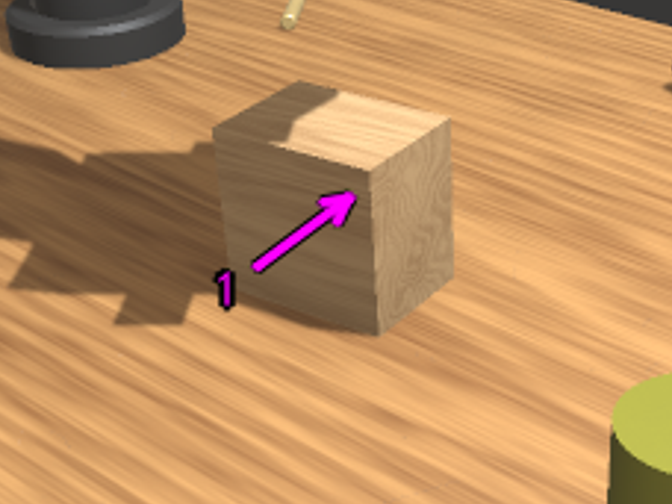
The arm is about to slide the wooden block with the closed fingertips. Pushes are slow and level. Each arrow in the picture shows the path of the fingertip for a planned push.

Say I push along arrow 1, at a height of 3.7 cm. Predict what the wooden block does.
It slides, and turns counterclockwise by about 25° (seen from above).
